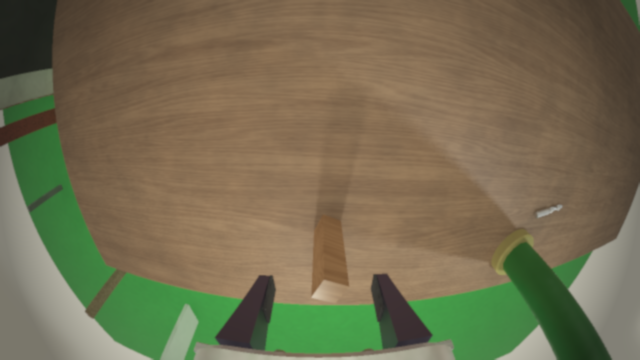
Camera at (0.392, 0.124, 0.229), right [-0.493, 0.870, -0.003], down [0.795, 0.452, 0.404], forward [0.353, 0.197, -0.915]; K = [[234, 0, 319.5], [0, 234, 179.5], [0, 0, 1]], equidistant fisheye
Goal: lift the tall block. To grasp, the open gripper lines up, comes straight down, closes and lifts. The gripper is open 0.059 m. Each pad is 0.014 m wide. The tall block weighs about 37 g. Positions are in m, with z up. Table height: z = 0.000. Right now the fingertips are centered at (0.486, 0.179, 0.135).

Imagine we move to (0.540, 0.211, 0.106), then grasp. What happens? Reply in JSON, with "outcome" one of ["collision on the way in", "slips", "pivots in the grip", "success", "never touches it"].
{"outcome": "never touches it"}

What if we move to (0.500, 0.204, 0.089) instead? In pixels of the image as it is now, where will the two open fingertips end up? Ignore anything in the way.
(304, 260) and (375, 258)

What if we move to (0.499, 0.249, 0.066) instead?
(348, 260) and (407, 256)

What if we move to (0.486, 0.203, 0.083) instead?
(311, 244) and (383, 242)

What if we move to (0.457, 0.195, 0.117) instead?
(320, 242) and (412, 238)

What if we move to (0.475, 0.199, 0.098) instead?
(313, 245) and (392, 242)

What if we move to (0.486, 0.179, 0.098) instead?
(281, 244) and (362, 243)

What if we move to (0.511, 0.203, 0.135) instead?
(292, 312) and (376, 310)

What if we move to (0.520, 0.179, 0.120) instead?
(260, 291) and (340, 293)
